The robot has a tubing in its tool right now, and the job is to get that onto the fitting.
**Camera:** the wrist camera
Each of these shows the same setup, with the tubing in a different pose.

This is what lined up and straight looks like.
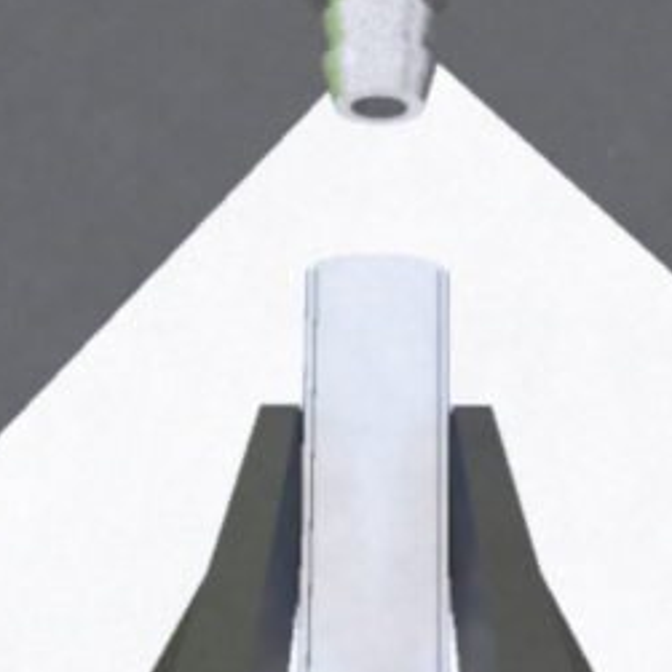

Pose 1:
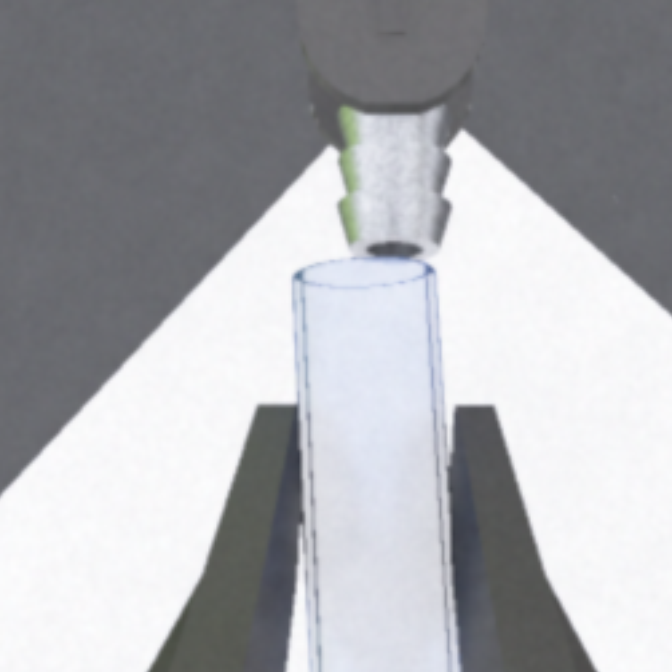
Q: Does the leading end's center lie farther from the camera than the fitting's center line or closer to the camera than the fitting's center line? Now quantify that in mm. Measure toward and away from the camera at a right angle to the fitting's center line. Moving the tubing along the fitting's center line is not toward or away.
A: Closer, 4.8 mm

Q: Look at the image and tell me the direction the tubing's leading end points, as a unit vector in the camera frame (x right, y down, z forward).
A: [-0.06, -0.99, 0.16]
